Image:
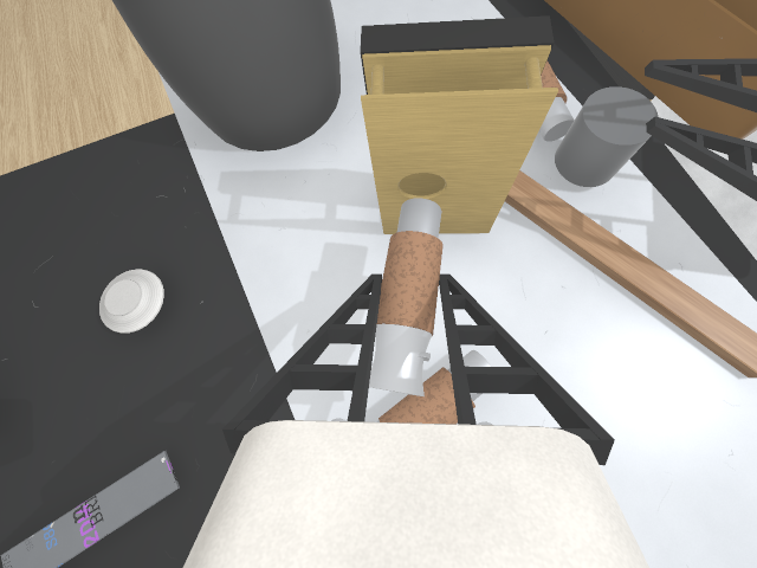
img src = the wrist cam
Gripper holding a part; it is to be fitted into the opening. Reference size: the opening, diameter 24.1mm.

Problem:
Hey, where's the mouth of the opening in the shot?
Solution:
[421, 186]
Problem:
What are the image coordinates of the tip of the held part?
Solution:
[421, 208]
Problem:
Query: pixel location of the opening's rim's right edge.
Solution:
[445, 185]
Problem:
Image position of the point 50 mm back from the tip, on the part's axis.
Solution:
[407, 300]
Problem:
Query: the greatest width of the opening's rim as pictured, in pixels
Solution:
46 px
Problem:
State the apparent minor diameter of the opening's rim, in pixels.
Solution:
25 px
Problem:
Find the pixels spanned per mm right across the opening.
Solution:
1.9
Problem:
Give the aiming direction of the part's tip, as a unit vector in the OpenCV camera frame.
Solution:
[0.16, -0.94, 0.31]
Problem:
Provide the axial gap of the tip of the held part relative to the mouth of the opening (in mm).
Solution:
10.5 mm
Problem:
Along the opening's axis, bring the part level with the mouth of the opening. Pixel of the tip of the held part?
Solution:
[421, 190]
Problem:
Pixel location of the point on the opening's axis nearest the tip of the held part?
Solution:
[422, 204]
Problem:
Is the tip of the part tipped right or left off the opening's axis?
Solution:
right
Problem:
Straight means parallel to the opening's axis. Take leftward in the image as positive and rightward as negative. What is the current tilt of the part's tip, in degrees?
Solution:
-8°
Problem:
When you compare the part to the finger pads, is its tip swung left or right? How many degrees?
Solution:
right, 8°
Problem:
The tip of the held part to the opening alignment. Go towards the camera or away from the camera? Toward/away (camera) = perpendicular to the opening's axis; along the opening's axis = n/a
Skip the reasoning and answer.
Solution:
towards
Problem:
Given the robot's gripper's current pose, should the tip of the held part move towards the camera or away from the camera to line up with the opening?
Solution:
towards
